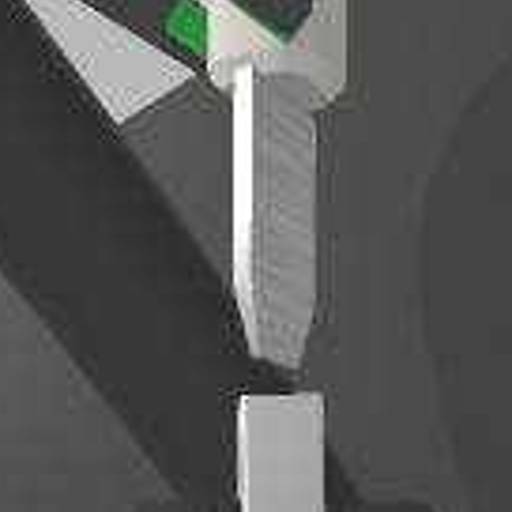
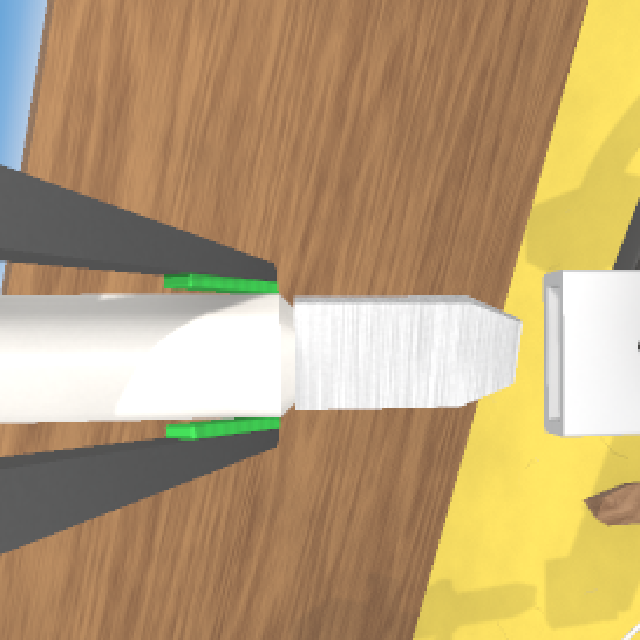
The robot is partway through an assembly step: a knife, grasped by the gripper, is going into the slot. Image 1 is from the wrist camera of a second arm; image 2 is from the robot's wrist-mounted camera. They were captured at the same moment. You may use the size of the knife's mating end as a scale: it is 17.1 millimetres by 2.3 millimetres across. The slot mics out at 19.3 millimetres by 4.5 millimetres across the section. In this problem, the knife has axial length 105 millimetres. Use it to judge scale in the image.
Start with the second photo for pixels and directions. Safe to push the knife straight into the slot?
No. Twist the knife 29.9° counterclockwise, as seen from its rear end. Then slide it straight in.
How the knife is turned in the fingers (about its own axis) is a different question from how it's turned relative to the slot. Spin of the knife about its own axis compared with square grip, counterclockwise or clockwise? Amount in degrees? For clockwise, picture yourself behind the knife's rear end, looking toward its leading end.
30.3° clockwise
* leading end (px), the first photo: (275, 362)
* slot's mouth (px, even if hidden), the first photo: (275, 408)
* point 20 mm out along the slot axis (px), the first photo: (272, 241)
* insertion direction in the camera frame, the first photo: [0.02, 1.00, -0.02]
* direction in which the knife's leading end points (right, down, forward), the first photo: [-0.01, 1.00, -0.02]
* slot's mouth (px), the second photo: (553, 353)
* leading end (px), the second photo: (517, 352)
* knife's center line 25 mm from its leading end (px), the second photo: (344, 354)
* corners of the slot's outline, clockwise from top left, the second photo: (547, 288), (557, 286), (558, 420), (549, 418)
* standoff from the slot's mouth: 5 mm
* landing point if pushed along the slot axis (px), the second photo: (553, 351)
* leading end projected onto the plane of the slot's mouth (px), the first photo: (276, 407)
